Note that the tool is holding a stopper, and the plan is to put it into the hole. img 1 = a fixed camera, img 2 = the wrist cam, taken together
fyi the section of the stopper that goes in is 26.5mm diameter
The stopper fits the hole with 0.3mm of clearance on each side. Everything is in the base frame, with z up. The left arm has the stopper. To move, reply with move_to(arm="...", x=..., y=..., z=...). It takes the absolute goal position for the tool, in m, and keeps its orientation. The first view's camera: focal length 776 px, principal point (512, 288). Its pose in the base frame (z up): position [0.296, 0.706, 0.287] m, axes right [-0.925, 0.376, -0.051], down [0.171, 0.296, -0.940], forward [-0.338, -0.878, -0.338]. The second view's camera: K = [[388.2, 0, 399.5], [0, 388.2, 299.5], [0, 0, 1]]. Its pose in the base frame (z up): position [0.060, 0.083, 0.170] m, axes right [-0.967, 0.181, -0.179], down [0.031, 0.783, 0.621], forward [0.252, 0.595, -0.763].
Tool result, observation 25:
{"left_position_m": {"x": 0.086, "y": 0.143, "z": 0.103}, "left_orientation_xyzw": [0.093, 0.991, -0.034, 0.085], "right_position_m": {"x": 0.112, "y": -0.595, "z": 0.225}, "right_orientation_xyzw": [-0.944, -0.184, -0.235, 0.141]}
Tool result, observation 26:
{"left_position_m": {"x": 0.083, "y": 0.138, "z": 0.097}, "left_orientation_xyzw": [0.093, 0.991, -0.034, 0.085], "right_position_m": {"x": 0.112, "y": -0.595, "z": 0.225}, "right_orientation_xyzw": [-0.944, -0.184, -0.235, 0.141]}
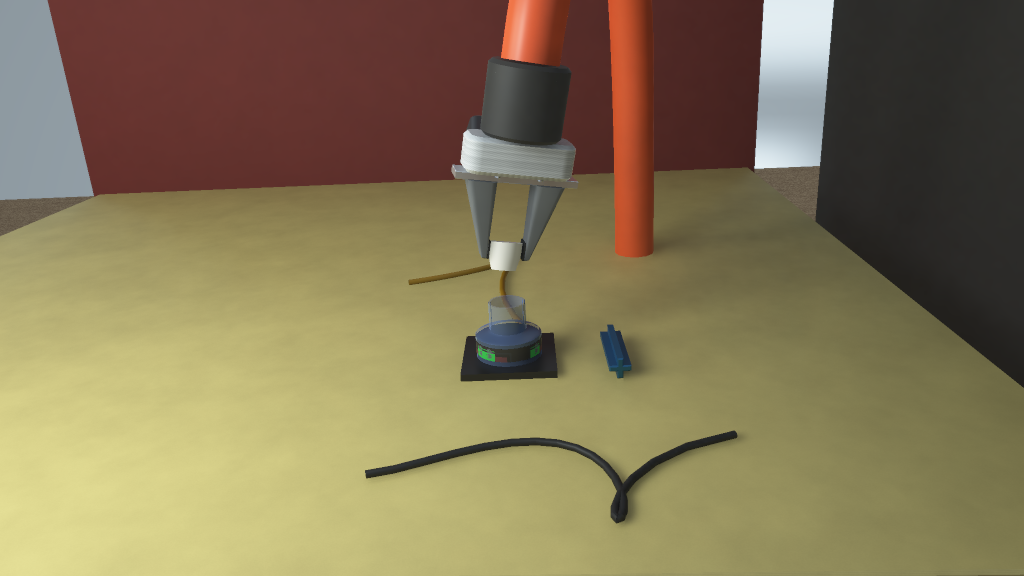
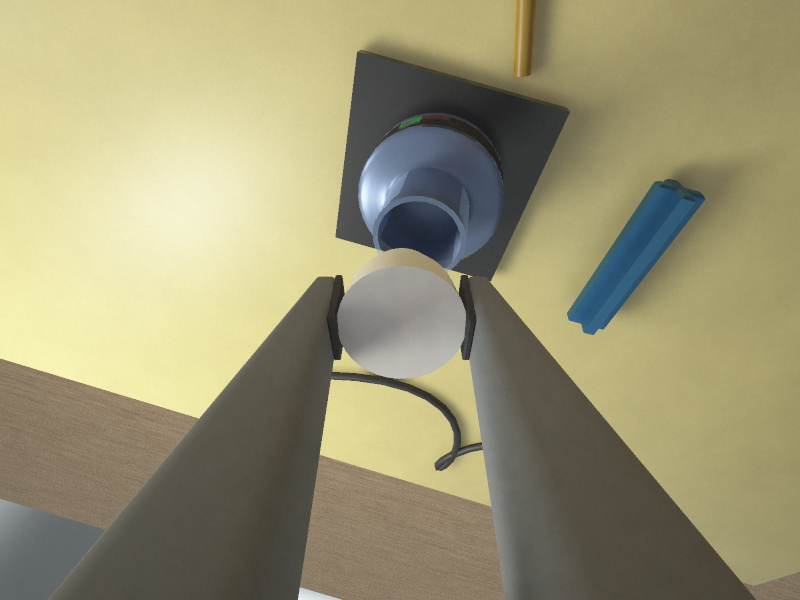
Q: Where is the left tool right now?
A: {"x": 0.083, "y": 0.138, "z": 0.097}
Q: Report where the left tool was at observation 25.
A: {"x": 0.086, "y": 0.143, "z": 0.103}
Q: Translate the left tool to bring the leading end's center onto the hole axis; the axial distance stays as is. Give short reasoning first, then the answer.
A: Now at {"x": 0.083, "y": 0.138, "z": 0.097}
Move by {"x": 0.000, "y": 0.002, "z": 0.000}
x: 0.083 + 0.000 = 0.083
y: 0.138 + 0.002 = 0.140
z: 0.097 + 0.000 = 0.097
Answer: move_to(arm="left", x=0.083, y=0.140, z=0.097)
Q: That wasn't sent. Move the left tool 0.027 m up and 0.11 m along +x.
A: move_to(arm="left", x=0.193, y=0.138, z=0.124)
